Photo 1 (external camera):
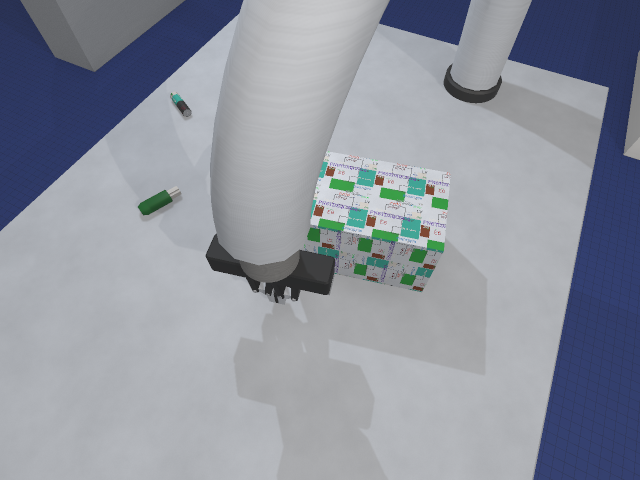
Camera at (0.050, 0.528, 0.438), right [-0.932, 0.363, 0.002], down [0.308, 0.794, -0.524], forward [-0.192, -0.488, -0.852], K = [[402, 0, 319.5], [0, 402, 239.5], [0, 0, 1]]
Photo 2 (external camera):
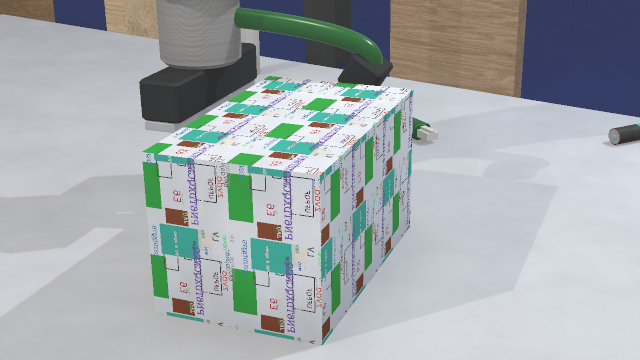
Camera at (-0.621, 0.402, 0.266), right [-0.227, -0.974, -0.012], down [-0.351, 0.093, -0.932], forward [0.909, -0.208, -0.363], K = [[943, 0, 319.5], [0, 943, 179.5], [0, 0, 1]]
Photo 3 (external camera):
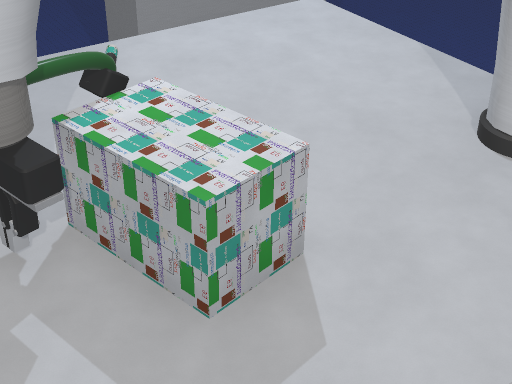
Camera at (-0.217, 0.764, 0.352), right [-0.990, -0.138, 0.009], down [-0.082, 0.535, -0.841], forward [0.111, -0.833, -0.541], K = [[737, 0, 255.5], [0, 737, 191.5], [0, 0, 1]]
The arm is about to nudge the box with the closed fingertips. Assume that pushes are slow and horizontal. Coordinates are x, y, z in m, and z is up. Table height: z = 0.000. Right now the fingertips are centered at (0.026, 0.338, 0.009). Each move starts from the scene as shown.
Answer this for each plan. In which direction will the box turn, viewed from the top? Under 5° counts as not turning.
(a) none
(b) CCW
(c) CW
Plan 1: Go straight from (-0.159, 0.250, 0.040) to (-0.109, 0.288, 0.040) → a
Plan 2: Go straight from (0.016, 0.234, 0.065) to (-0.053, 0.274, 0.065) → a
